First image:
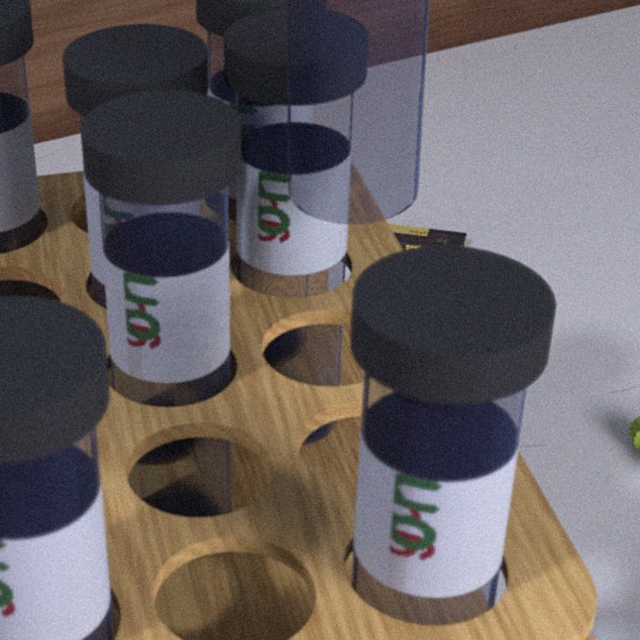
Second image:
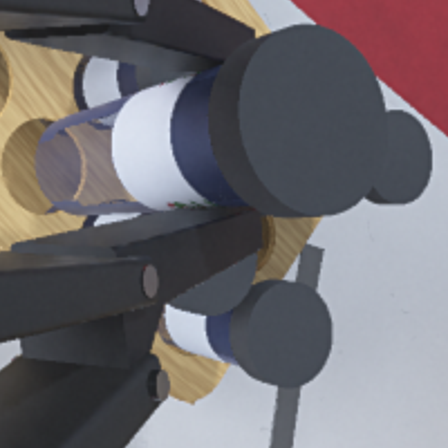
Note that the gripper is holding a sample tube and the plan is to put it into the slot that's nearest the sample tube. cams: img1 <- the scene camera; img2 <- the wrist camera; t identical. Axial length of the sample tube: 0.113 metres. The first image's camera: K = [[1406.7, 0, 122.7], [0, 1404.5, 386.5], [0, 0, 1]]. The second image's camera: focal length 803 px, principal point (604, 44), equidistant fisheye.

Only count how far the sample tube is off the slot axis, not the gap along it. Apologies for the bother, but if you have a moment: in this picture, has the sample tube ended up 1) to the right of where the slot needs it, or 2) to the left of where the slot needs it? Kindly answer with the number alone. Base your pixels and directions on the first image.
1
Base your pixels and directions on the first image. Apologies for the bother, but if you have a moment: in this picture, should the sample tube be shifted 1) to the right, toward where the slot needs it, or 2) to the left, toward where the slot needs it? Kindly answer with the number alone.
2
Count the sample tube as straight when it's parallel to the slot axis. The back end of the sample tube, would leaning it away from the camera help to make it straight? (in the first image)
Yes
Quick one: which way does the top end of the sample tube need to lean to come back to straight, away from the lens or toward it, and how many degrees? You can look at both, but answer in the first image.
Away from the lens, 3°
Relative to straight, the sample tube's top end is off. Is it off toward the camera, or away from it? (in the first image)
toward
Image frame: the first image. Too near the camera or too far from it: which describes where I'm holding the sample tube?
Too near the camera.
